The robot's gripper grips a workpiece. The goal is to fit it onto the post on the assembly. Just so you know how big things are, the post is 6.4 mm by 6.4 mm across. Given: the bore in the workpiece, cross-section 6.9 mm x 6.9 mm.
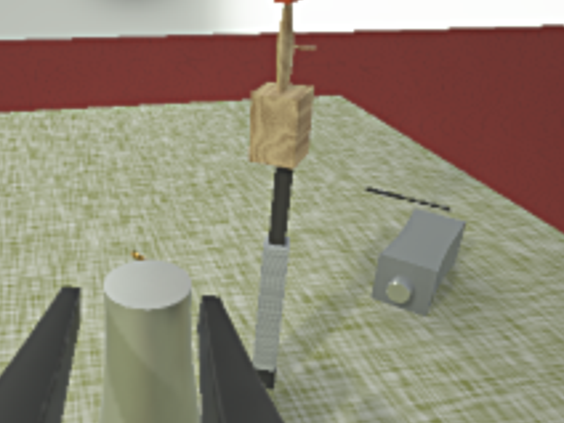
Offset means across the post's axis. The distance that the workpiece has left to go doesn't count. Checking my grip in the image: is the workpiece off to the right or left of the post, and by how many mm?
Left, 2.2 mm

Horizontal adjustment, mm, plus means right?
2.2 mm

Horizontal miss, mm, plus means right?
-2.2 mm

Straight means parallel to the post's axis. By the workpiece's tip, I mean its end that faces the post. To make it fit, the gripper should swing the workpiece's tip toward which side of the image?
Left

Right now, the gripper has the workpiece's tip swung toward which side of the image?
Right

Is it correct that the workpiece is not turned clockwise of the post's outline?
No
